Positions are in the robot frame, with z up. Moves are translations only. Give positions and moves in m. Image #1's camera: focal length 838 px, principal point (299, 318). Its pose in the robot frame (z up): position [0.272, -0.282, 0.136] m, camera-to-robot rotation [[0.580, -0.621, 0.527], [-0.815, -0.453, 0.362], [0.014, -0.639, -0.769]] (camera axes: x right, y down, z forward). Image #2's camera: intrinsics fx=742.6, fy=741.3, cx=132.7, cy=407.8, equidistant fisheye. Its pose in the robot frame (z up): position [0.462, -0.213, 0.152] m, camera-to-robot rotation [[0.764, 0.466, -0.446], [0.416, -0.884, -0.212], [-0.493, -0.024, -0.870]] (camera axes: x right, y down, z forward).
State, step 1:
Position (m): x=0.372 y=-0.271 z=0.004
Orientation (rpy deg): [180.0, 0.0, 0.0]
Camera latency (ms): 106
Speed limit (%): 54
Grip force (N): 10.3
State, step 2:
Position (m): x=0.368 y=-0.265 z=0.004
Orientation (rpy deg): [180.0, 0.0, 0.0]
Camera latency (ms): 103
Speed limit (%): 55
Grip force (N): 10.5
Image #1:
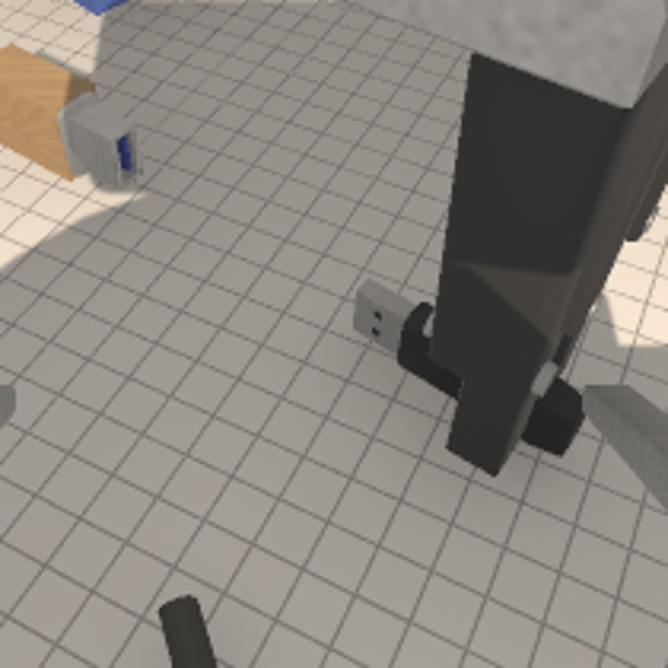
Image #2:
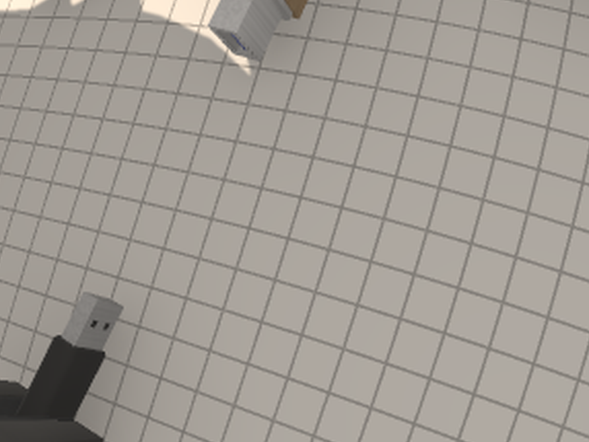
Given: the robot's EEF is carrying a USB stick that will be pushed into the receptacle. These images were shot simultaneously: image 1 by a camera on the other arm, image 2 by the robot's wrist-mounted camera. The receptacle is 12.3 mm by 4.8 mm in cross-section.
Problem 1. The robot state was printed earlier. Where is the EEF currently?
x=0.368 y=-0.265 z=0.004
